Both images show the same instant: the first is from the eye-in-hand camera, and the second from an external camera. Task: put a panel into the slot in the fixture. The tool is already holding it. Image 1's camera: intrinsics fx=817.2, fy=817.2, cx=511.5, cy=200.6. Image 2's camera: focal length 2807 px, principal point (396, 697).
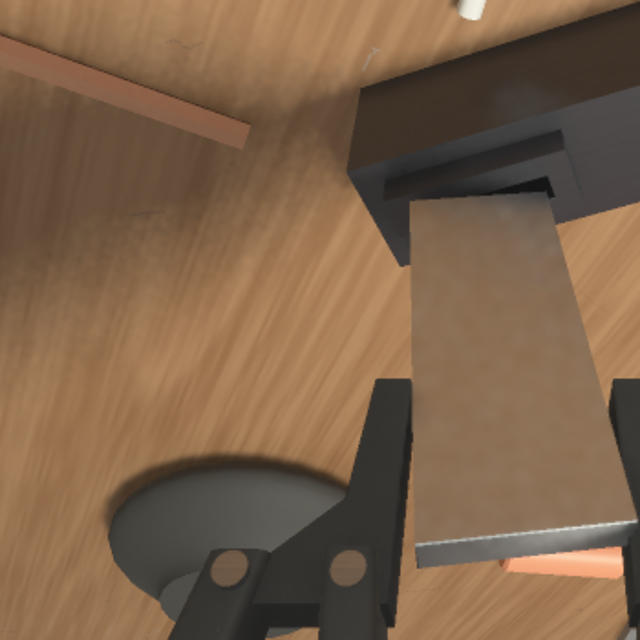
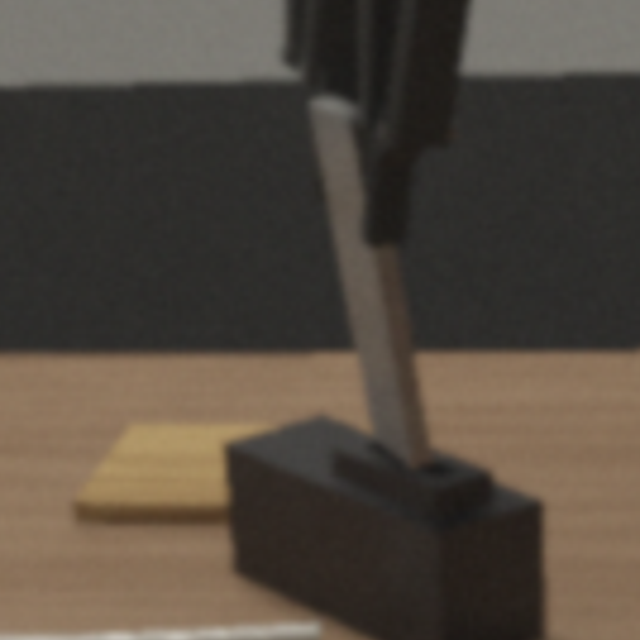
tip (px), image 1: (478, 205)
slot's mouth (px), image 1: (485, 205)
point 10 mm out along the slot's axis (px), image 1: (486, 235)
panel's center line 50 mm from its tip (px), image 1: (502, 369)
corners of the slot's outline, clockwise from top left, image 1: (415, 213), (547, 176), (555, 197), (425, 233)
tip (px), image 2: (402, 450)
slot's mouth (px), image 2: (410, 458)
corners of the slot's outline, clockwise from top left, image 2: (362, 446), (383, 440), (460, 470), (439, 477)
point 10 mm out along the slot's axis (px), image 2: (408, 418)
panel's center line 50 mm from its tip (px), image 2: (365, 247)
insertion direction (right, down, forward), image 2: [0.05, 0.91, 0.41]
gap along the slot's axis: 2.9 mm
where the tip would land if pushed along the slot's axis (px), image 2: (403, 461)
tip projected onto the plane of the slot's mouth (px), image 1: (478, 197)
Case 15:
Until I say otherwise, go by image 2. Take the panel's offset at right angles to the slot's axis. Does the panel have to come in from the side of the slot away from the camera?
No
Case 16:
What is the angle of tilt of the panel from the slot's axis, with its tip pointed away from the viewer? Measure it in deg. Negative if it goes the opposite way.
-1.3
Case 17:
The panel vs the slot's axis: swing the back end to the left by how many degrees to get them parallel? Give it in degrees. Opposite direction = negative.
-7.1
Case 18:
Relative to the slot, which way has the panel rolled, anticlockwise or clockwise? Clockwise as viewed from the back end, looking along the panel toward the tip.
clockwise
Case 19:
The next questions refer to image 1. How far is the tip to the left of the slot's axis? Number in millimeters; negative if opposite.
+1.4
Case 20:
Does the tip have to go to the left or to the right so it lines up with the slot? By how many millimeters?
right, 1.4 mm
